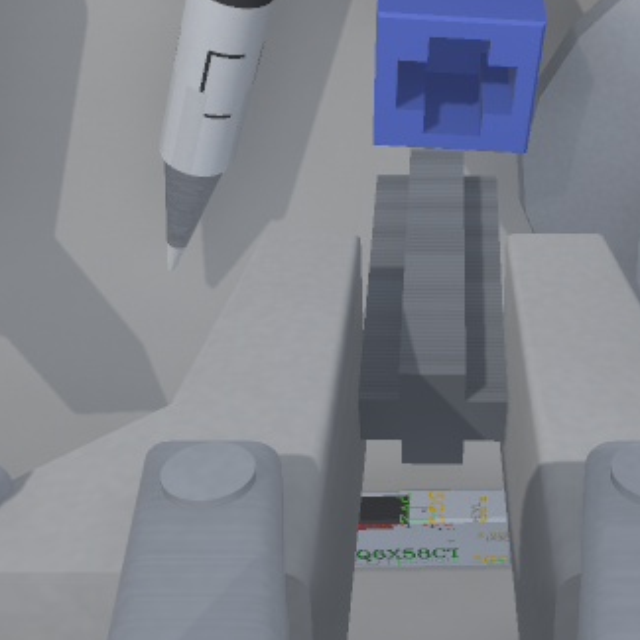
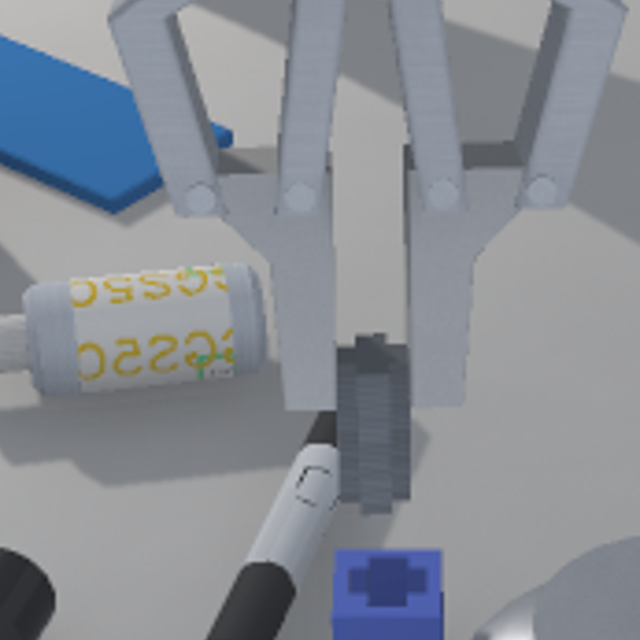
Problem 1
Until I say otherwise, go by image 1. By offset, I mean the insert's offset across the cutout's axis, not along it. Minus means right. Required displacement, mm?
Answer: -1.8 mm
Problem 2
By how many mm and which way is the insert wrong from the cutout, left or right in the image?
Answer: 1.8 mm left
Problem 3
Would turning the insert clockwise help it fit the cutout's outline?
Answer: Yes.
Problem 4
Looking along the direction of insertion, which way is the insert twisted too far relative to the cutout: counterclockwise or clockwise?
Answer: counterclockwise
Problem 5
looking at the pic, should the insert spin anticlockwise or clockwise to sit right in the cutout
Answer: clockwise
